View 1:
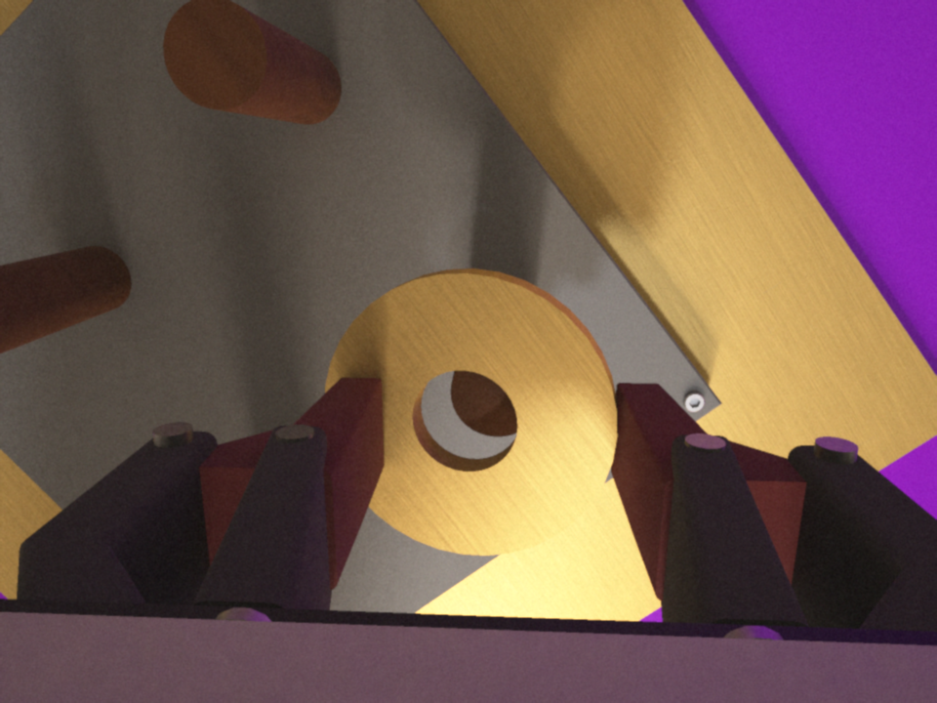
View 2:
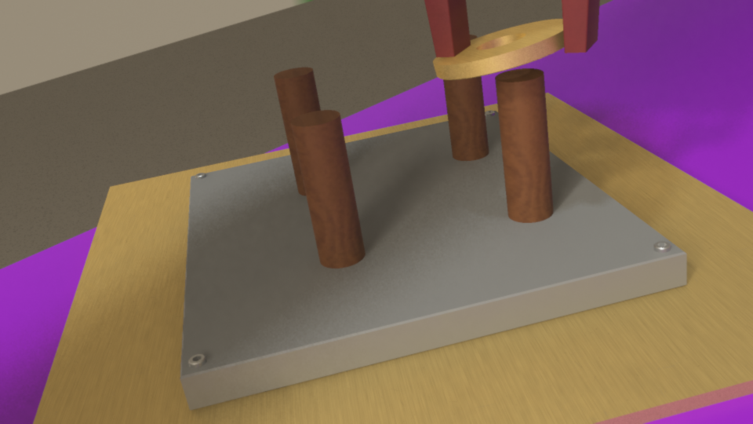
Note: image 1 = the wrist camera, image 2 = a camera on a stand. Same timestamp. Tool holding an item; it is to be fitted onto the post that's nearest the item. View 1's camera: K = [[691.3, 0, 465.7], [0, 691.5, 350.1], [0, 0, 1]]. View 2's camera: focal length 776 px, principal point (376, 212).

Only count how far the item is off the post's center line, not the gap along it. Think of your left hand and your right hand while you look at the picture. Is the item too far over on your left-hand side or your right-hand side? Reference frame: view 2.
It's too far over on the left-hand side.
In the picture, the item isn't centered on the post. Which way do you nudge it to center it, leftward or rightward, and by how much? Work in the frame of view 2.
Rightward, 4.5 mm
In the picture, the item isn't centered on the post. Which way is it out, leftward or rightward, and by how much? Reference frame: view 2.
Leftward, 4.5 mm
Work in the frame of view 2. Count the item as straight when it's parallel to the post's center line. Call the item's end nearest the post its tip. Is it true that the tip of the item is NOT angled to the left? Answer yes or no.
yes
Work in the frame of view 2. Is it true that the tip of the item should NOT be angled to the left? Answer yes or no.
no
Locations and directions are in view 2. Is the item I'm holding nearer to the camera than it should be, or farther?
It's farther than it should be.
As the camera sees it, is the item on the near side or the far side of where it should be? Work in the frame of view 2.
the far side
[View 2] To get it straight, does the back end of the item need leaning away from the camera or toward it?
Toward the camera
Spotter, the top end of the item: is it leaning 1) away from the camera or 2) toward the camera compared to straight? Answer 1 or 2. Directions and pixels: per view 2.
1
